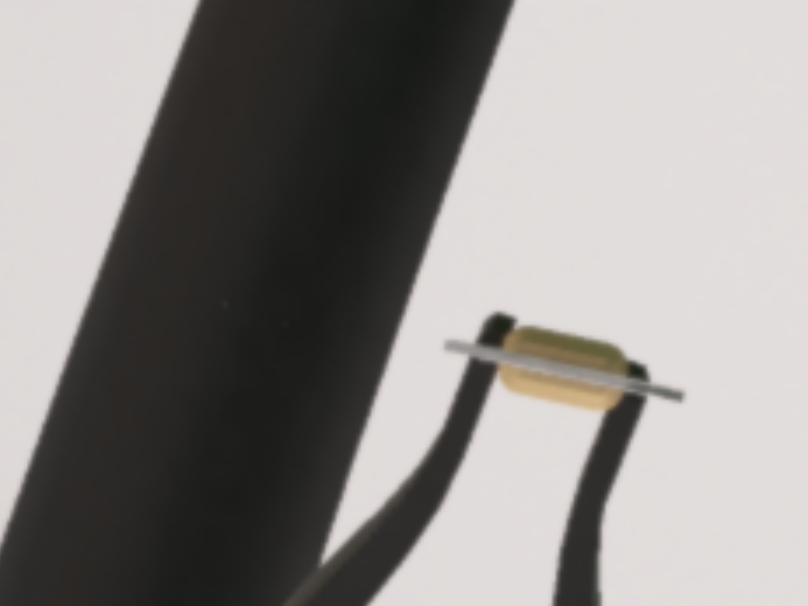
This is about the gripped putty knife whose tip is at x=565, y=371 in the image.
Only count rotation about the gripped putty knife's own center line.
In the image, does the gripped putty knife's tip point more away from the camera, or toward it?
toward
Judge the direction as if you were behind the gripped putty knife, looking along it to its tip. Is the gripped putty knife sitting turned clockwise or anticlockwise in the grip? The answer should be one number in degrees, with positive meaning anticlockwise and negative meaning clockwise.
-8
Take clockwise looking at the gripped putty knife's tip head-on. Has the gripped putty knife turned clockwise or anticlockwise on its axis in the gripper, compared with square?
anticlockwise
